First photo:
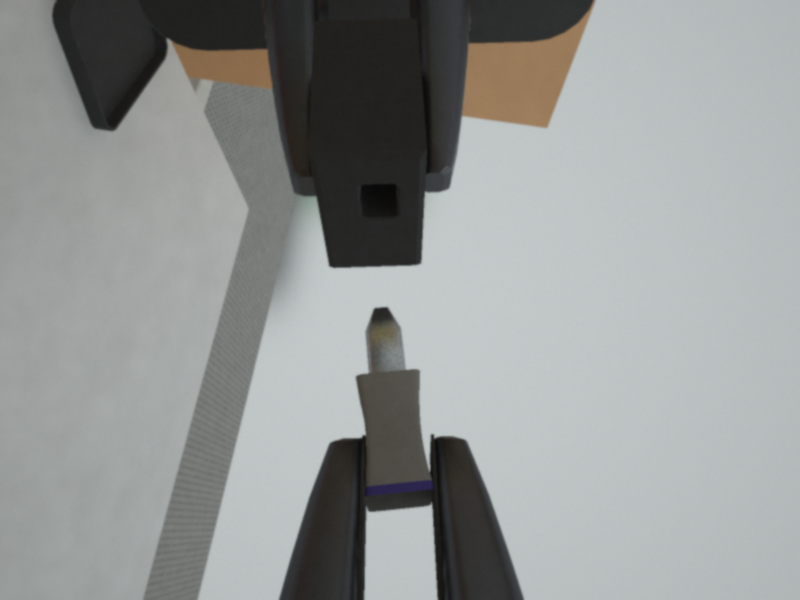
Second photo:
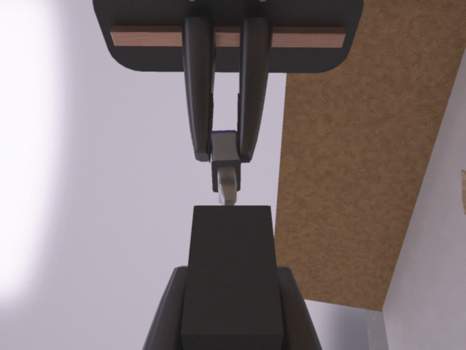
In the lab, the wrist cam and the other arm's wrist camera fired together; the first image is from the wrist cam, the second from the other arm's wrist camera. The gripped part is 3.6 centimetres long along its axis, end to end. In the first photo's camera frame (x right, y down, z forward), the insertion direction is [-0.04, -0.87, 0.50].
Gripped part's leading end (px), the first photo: (381, 311)
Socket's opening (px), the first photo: (379, 202)
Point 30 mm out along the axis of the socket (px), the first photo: (382, 336)
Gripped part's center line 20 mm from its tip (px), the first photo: (390, 409)
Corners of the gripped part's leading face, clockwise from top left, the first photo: (373, 307), (388, 306), (388, 315), (374, 317)
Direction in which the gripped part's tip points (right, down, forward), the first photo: [-0.10, -0.88, 0.45]
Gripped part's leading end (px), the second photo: (228, 204)
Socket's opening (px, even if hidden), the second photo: (226, 232)
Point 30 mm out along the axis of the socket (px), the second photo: (227, 167)
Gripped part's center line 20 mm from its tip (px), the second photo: (225, 169)
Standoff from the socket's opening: 20.1 mm
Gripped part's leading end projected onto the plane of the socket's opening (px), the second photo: (228, 249)
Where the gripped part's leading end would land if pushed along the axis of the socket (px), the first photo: (379, 229)

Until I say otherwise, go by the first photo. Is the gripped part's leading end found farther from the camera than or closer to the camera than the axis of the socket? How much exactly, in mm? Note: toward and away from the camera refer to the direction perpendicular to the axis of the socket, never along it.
9.1 mm farther

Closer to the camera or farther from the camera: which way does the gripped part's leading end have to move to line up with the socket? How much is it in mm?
9.1 mm closer

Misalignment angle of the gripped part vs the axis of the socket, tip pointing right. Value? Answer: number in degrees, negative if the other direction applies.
-4

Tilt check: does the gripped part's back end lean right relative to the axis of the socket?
Yes

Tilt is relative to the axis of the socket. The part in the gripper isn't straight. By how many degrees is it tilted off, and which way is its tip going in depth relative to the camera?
3°, tip toward the camera

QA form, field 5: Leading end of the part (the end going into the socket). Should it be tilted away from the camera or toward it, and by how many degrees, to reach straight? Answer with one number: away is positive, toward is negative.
3°

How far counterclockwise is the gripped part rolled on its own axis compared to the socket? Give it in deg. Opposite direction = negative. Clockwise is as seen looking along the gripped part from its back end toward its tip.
0
